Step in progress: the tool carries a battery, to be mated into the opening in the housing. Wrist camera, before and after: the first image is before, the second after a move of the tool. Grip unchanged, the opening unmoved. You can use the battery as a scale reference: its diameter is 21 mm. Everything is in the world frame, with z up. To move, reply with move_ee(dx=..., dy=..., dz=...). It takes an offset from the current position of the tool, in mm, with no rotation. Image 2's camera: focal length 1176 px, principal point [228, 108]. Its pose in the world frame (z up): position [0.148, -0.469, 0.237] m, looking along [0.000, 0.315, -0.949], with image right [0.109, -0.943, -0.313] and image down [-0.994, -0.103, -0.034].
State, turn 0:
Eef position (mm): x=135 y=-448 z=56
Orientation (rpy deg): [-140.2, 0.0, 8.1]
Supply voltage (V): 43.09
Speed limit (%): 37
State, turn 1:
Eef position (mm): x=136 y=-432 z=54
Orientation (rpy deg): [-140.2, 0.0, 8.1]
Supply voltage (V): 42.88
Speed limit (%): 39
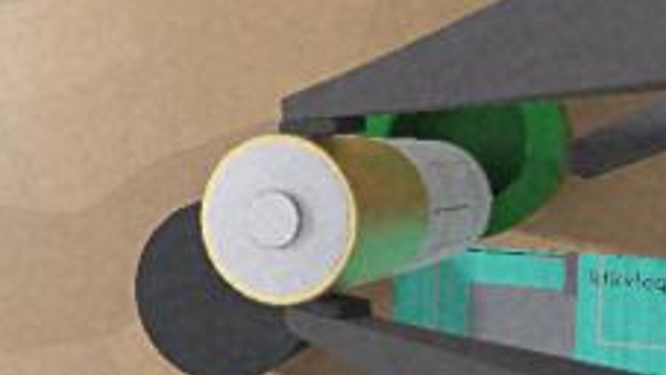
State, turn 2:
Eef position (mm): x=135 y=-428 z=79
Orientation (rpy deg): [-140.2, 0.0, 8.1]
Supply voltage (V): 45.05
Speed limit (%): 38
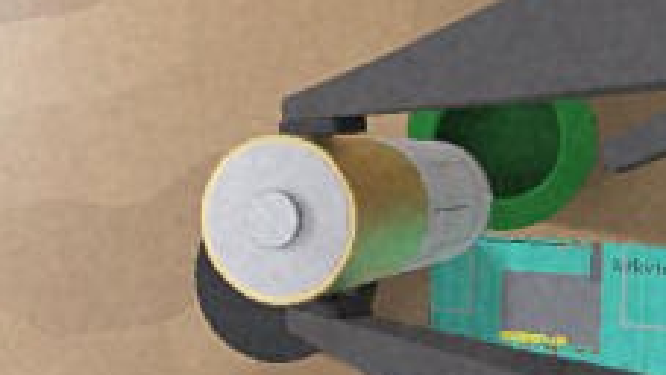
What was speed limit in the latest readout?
38%
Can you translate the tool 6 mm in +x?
move_ee(dx=6, dy=0, dz=0)
